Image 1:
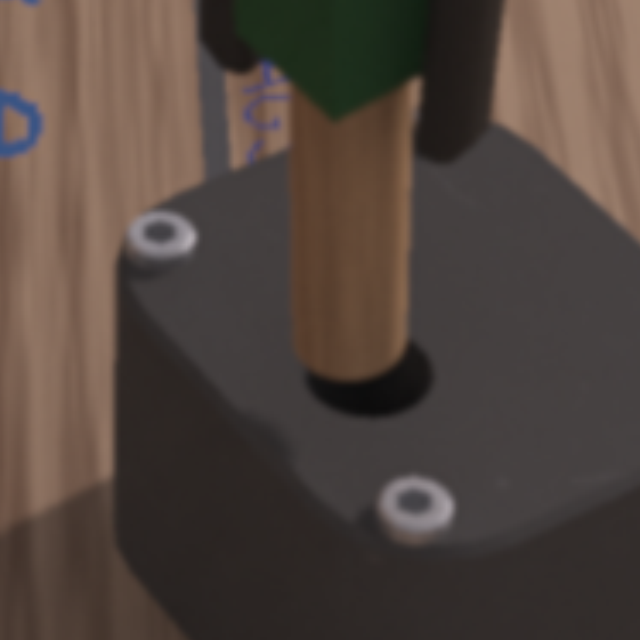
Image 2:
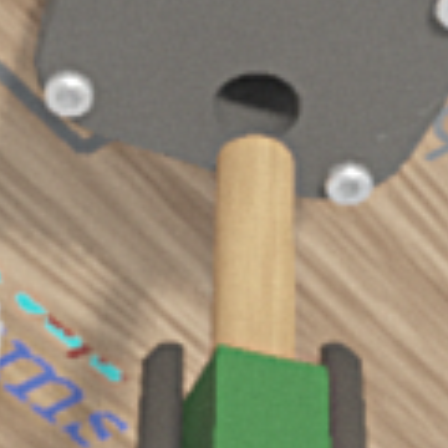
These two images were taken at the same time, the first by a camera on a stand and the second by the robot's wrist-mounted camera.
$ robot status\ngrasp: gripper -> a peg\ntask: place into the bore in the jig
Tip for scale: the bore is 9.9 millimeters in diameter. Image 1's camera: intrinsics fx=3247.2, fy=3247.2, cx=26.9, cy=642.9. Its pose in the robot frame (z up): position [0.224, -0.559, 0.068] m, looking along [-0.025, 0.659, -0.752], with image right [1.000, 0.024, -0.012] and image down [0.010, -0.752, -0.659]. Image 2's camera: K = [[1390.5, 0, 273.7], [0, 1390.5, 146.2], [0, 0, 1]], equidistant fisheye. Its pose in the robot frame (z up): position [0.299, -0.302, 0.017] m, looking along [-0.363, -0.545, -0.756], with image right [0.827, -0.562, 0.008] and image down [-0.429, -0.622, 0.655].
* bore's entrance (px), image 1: (368, 372)
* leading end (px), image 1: (348, 337)
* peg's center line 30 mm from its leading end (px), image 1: (350, 31)
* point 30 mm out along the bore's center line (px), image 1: (397, 54)
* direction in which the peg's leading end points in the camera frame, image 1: [0.07, 0.60, 0.80]
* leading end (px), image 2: (254, 162)
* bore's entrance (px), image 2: (256, 107)
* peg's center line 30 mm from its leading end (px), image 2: (252, 394)
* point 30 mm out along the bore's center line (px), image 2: (256, 307)
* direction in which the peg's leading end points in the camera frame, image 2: [0.00, -0.73, 0.69]
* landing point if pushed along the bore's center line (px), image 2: (254, 128)
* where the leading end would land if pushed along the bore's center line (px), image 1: (343, 394)

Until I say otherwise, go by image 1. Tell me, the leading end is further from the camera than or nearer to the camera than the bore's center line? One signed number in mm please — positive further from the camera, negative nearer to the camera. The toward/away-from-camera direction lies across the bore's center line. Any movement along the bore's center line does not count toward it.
-2.6

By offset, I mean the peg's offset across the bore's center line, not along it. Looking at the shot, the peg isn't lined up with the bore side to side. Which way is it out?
Left

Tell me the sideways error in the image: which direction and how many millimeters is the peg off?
Left, 1.6 mm

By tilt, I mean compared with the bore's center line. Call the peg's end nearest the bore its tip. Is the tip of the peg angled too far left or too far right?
Too far right

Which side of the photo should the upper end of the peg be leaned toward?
The right.

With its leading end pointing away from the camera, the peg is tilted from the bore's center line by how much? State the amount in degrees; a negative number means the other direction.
5

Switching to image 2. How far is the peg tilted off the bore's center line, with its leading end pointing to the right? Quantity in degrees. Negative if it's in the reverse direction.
0
